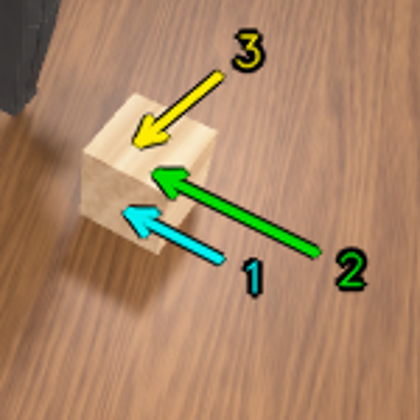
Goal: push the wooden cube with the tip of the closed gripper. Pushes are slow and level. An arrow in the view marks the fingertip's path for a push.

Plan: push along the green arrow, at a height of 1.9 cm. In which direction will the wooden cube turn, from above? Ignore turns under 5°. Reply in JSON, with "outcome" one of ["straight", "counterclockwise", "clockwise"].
{"outcome": "straight"}
